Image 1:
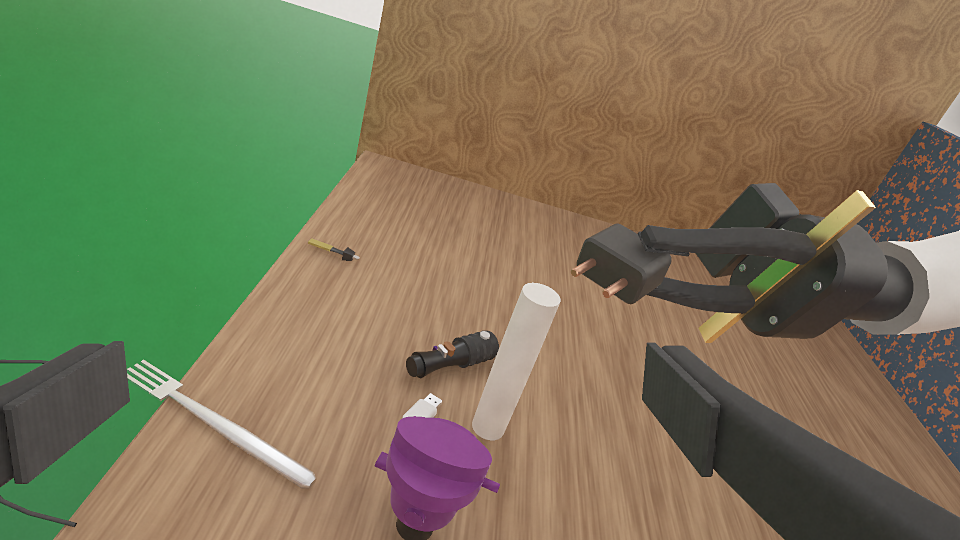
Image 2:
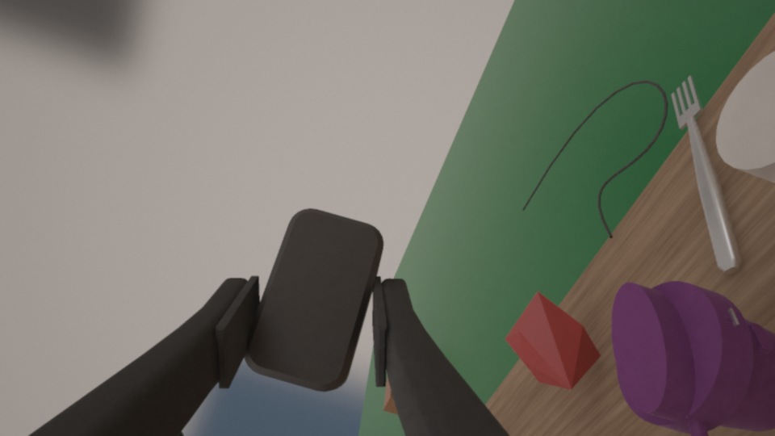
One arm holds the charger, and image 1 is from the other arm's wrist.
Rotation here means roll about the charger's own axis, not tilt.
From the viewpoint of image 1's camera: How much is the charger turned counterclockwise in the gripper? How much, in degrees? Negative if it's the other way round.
16
